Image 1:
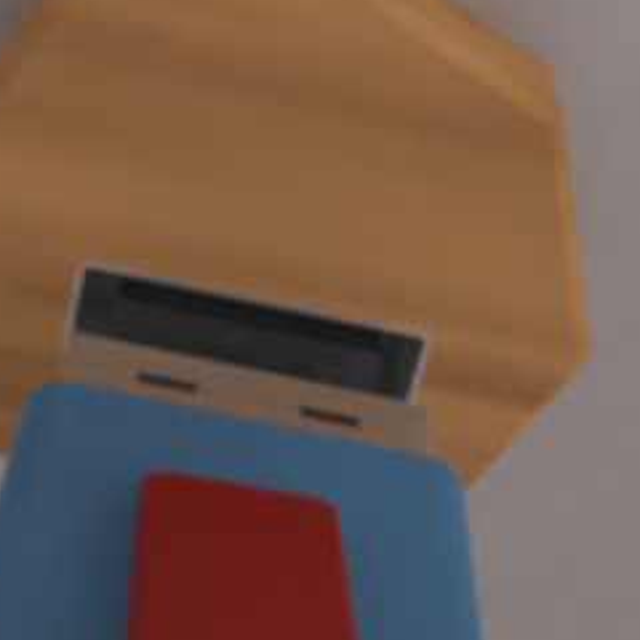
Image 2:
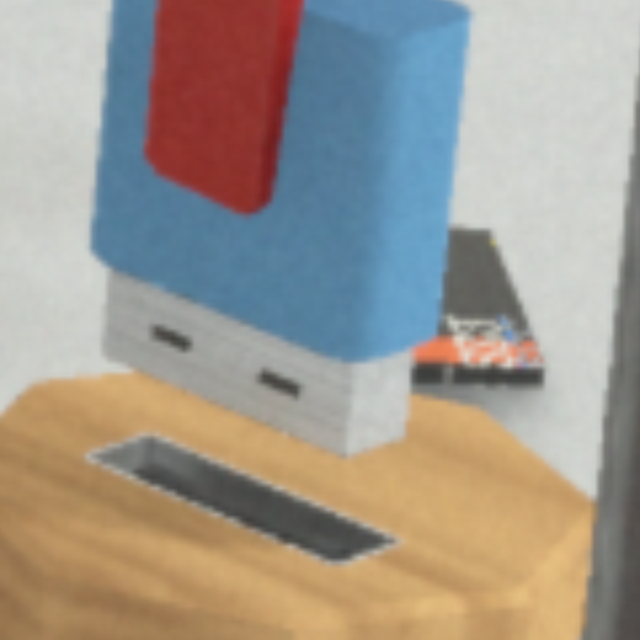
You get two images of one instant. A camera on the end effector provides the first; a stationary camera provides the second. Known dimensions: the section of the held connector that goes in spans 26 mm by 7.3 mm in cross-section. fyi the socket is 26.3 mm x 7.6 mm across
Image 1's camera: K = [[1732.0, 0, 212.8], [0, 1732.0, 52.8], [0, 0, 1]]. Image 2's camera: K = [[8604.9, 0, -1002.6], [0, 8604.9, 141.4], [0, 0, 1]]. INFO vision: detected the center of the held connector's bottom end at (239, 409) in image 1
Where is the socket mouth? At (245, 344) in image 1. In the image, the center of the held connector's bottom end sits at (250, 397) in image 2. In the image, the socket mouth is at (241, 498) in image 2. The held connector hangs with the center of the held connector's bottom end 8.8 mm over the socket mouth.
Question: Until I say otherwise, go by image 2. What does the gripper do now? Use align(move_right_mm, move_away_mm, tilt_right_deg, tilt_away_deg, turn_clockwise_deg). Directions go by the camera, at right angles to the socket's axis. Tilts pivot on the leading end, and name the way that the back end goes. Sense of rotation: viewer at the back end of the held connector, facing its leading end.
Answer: align(0.1, -0.1, 0, 0, 0)
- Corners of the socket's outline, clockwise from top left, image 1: (85, 265), (426, 338), (401, 420), (67, 350)
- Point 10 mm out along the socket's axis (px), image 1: (239, 419)
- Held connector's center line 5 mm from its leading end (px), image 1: (236, 451)
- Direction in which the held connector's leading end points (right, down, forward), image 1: [0.05, -0.38, 0.92]
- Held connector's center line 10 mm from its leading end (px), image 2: (262, 281)
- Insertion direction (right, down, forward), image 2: [-0.04, 0.93, 0.36]
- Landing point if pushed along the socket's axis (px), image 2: (241, 498)
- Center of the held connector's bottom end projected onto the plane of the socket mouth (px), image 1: (244, 343)

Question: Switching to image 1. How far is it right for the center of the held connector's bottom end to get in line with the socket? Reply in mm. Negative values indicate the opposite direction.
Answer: 0.1
